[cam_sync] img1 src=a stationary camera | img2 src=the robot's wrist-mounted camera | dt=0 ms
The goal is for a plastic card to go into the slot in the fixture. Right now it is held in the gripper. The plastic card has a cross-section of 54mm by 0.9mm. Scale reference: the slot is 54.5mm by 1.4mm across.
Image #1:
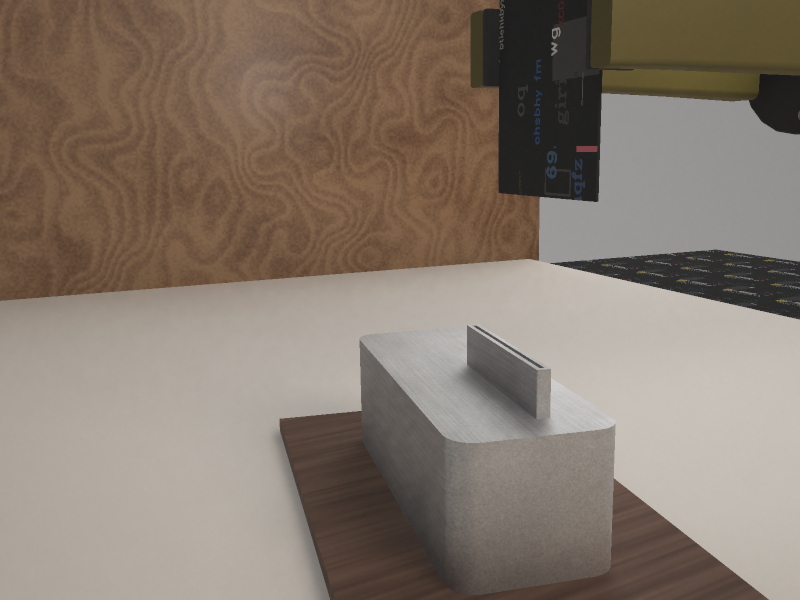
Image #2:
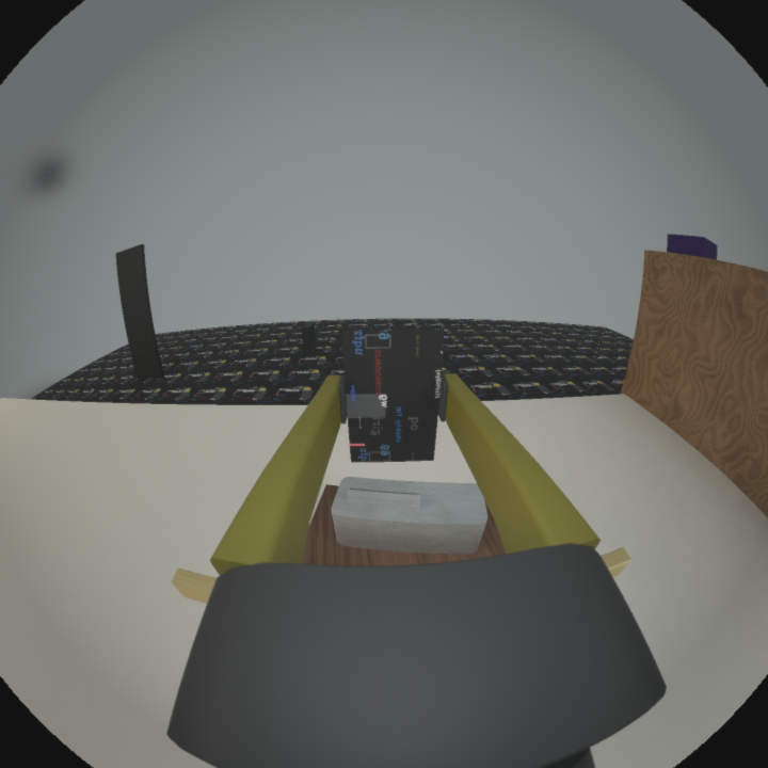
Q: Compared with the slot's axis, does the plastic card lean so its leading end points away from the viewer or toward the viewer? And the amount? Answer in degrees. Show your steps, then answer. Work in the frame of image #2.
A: Leading end at (392, 461)
50 mm back along its center line: (393, 392)
If it were straight, that would be at (393, 392)
The difference has a component of 0.0 px away from the viewer
At about 0.75 px/mm, that's 0.0 / 0.75 = 0.0 mm
Its tail end leans asin(0.0 / 50) = 0° that way
Answer: 0°
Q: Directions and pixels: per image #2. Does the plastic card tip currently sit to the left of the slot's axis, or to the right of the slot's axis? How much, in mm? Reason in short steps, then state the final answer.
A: Leading end at (392, 461), slot at (383, 491)
Gap along the axis ≈ 43.0 mm
Pushed straight in, it lands at (392, 506)
Its miss has a component of 8.3 px to the right
Scale that way ≈ 1.33 px/mm
Offset = 8.3 / 1.33 = 6.2 mm
Answer: right, 6.2 mm
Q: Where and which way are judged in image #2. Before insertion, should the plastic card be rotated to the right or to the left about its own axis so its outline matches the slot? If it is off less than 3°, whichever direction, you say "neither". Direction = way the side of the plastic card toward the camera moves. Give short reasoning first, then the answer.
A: Across its leading end, its midline runs from (353, 462) to (431, 460)
Matched to the slot, that would run from (353, 458) to (432, 463)
So it's rolled about 8° to the right
Answer: left
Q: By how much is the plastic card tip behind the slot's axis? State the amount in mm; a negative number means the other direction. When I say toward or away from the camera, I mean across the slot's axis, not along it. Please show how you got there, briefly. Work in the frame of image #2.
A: Image #2: leading end at (392, 461), slot at (383, 491)
Image #1: leading end at (543, 197), slot at (504, 344)
Let g be the gap along the axis, d the offset away from image #2's camera, and s the offset to the right in image #2
s ≈ 6.2 mm
In image #2 it looks 19.6 mm out along the axis: 0.72 g + 0.7 d - 0.01 s = 19.6
In image #1 it looks 44.9 mm out along the axis: 0.97 g - 0.11 d + 0.21 s = 44.9
Solving: g = 43.1 mm, d = -16.2 mm
Answer: -16.2
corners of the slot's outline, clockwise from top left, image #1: (473, 326), (477, 325), (543, 366), (538, 367)
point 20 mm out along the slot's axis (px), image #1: (505, 278)
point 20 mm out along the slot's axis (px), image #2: (383, 472)
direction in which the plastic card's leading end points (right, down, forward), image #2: [0.01, 0.92, 0.39]
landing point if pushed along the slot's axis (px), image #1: (540, 334)
